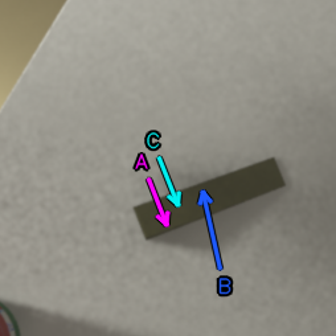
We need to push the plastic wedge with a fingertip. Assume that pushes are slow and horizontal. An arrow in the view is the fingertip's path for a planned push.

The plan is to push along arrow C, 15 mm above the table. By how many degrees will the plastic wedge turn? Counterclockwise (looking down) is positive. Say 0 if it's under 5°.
15
